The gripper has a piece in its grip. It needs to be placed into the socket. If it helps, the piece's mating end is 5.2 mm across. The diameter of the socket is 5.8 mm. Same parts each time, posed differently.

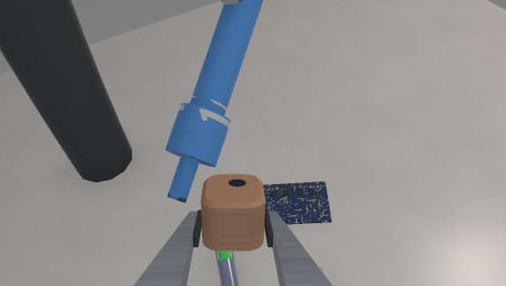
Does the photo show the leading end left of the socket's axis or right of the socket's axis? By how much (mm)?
17.7 mm left
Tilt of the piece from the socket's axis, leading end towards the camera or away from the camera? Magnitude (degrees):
27° towards
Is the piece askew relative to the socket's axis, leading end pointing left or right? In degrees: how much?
20° left
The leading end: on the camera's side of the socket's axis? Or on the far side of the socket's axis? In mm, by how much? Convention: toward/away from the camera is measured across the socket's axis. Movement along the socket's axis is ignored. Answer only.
20.9 mm to the camera's side
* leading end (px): (176, 199)
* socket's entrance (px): (237, 182)
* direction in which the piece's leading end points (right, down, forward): [-0.32, 0.95, -0.04]
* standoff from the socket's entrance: 5.1 mm

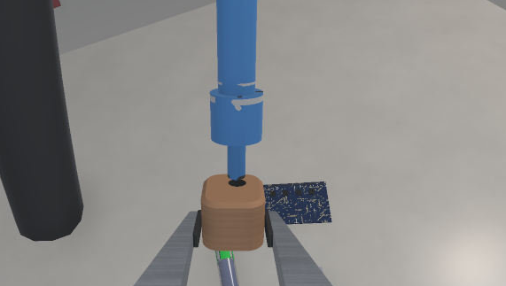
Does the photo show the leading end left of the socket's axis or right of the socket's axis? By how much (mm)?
0.3 mm left
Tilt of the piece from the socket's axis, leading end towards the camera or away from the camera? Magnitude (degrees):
0°
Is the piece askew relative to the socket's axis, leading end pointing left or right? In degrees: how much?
0°
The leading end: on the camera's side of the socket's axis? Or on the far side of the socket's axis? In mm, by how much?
10.3 mm to the camera's side
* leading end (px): (236, 176)
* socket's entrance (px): (237, 182)
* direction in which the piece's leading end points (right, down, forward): [0.00, 0.90, 0.43]
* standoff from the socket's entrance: 6.7 mm

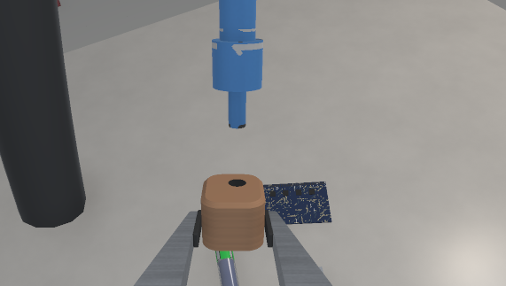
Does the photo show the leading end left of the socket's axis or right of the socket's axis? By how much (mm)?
0.1 mm left
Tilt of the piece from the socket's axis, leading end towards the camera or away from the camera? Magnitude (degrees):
0°
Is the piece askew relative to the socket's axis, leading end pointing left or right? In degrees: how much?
0°
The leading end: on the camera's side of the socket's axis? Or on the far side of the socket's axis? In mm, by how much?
0.0 mm
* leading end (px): (237, 126)
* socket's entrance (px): (237, 182)
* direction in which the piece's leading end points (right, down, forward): [0.00, 0.90, 0.43]
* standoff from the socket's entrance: 18.7 mm

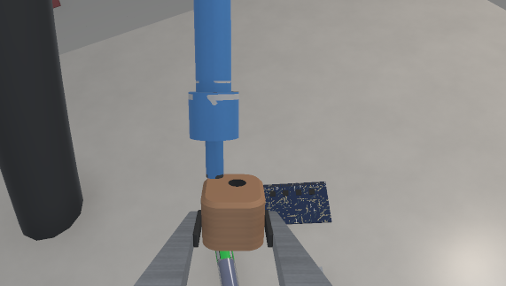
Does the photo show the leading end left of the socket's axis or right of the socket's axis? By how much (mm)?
6.8 mm left
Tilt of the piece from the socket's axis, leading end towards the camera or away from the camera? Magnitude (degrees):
10° towards
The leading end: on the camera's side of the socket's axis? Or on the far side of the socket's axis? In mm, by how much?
8.4 mm to the camera's side
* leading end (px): (214, 176)
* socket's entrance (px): (237, 182)
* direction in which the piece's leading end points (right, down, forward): [0.00, 0.96, 0.27]
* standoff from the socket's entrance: 5.8 mm

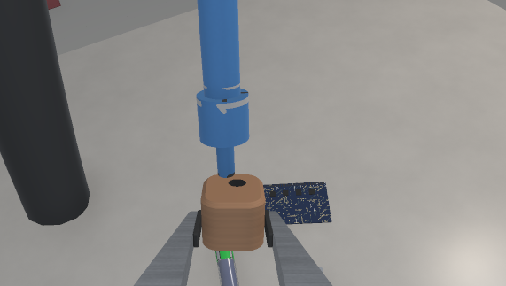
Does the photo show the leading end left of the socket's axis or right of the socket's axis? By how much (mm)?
3.4 mm left
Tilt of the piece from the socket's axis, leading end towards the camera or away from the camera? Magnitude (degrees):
4° away
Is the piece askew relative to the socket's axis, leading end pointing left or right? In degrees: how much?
2° right
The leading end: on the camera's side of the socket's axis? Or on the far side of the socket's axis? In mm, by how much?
6.2 mm to the camera's side
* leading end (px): (226, 174)
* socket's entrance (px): (237, 182)
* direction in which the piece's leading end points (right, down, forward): [0.04, 0.87, 0.50]
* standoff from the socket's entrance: 5.8 mm

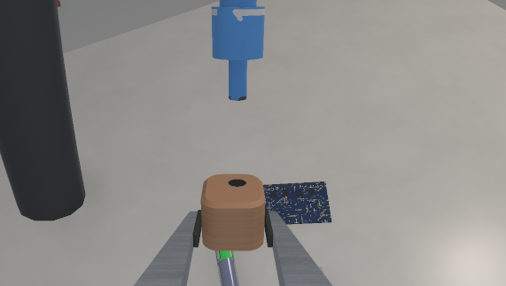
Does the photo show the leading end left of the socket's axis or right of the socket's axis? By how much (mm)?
0.0 mm
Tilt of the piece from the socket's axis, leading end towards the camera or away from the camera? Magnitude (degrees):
0°
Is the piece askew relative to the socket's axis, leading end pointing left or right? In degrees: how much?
0°
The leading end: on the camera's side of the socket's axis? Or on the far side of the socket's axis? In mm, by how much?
0.0 mm
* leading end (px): (237, 98)
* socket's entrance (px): (237, 182)
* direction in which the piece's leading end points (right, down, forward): [0.00, 0.90, 0.43]
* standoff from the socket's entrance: 26.9 mm

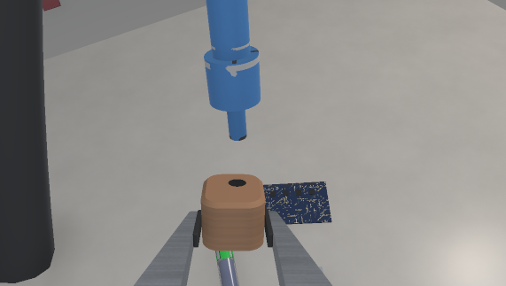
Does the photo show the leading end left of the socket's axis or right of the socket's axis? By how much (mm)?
0.2 mm right
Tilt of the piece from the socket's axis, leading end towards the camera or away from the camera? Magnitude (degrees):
12° away
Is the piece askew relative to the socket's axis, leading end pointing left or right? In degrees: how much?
4° right
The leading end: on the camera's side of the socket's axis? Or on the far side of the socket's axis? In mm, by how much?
3.9 mm to the camera's side
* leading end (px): (238, 136)
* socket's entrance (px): (237, 182)
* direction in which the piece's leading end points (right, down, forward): [0.08, 0.79, 0.61]
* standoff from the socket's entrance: 16.7 mm

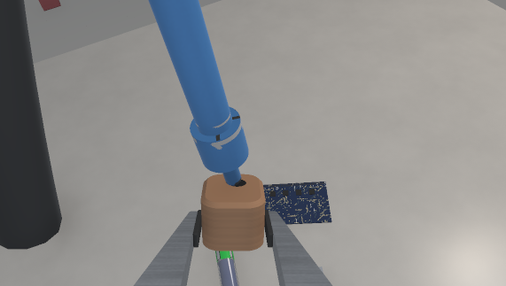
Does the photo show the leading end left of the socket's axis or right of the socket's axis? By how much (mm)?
1.2 mm left
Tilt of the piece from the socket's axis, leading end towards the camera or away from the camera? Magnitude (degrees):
26° away
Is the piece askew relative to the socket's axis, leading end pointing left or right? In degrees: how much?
12° right
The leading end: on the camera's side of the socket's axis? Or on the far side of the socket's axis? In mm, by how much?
0.3 mm to the camera's side
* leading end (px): (233, 179)
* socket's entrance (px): (237, 182)
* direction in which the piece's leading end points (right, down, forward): [0.21, 0.61, 0.77]
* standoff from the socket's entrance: 1.3 mm
